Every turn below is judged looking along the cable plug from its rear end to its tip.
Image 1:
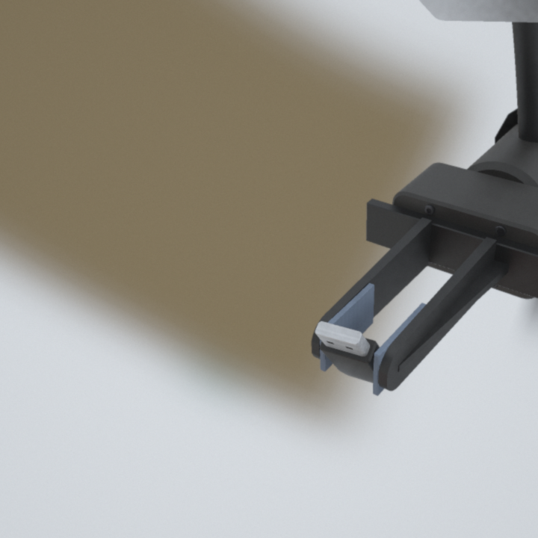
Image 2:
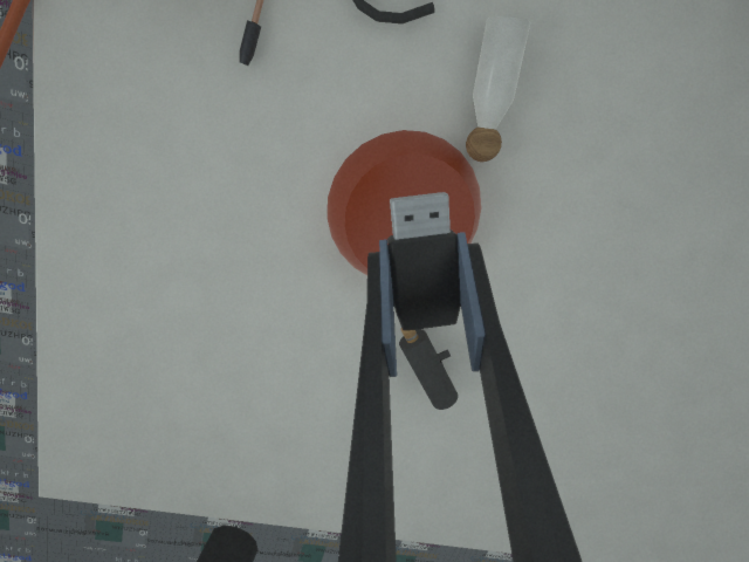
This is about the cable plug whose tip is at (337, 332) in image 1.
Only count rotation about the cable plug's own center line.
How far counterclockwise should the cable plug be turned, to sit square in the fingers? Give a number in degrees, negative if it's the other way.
7
